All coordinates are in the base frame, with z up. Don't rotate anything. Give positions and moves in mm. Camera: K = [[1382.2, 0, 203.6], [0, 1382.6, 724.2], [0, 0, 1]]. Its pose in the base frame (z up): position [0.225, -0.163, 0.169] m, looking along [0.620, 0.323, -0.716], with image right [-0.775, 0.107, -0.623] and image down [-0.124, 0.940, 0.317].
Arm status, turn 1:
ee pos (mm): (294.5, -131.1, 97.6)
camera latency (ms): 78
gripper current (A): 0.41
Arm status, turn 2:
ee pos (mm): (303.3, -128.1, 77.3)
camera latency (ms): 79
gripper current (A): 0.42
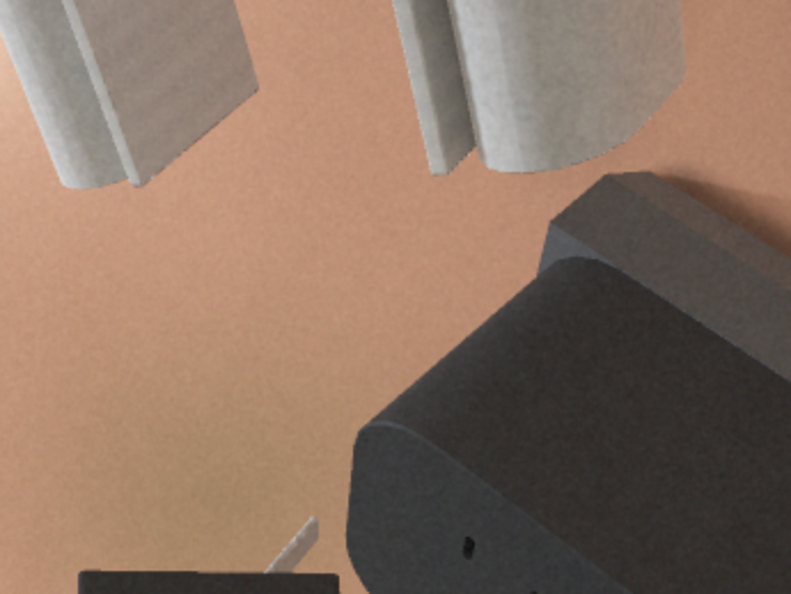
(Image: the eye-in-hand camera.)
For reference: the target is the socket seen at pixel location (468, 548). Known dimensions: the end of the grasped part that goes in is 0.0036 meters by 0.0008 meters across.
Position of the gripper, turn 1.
(294.5, -131.1, 97.6)
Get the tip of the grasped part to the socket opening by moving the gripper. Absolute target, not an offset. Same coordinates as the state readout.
(299.5, -121.1, 55.0)
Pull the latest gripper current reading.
0.42 A
